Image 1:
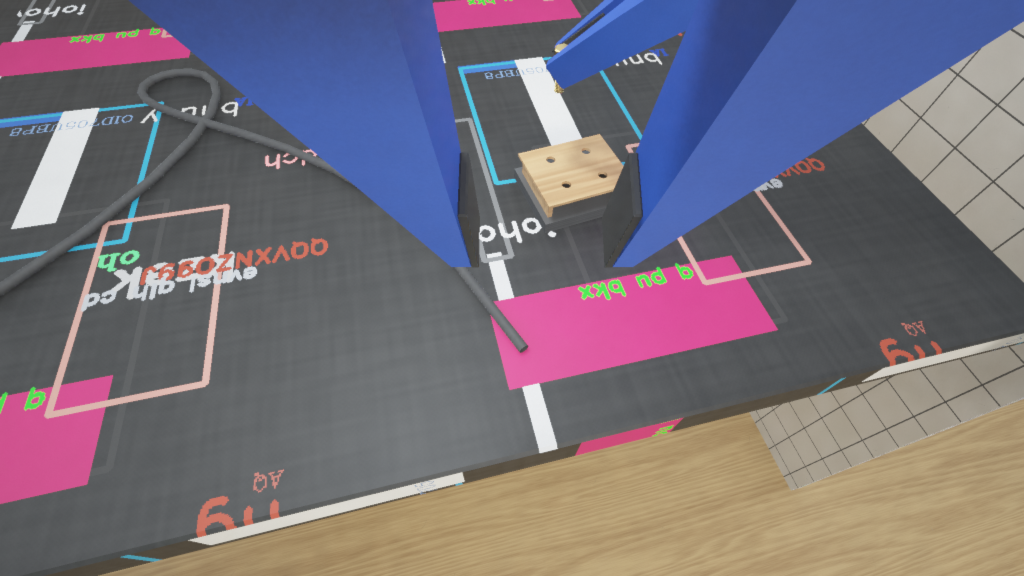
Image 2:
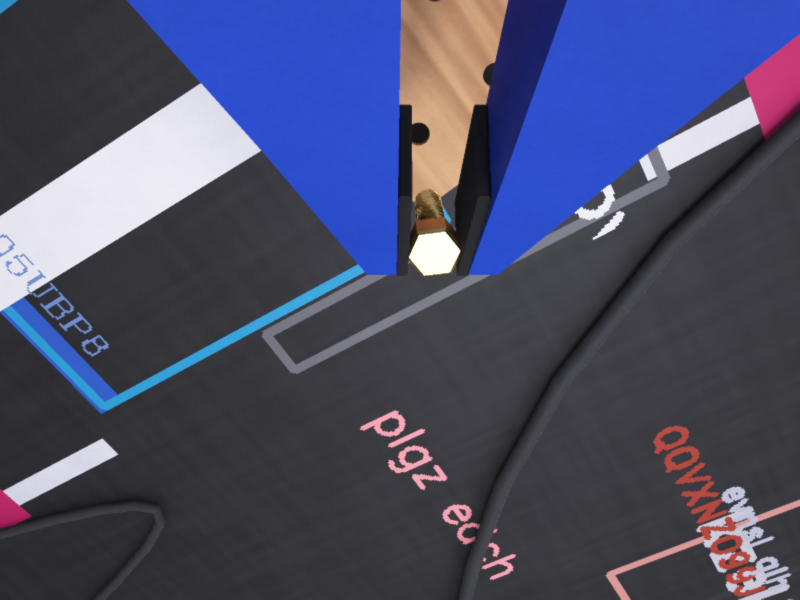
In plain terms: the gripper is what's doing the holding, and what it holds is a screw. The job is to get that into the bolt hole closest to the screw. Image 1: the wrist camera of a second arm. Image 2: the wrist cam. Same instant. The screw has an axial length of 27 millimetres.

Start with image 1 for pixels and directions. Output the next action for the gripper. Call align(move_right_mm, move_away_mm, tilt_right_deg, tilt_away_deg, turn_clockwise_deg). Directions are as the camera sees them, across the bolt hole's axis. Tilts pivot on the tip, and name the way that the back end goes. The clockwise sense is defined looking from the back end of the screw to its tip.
align(-0.1, 0.3, 0, 0, 0)
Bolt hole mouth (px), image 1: (550, 159)
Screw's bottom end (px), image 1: (558, 91)
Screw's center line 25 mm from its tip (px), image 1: (563, 51)
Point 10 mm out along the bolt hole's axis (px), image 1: (552, 148)
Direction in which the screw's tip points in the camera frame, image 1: [-0.03, 0.56, 0.83]
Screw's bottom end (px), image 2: (428, 201)
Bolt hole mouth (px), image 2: (418, 134)
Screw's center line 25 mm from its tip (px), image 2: (434, 249)
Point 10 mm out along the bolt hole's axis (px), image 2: (419, 144)
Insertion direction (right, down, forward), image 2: [0.00, -0.49, 0.87]
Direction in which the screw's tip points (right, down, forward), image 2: [0.00, -0.49, 0.87]
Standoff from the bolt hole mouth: 53.9 mm
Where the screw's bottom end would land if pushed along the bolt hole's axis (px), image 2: (419, 133)
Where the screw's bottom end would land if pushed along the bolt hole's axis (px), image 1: (550, 160)
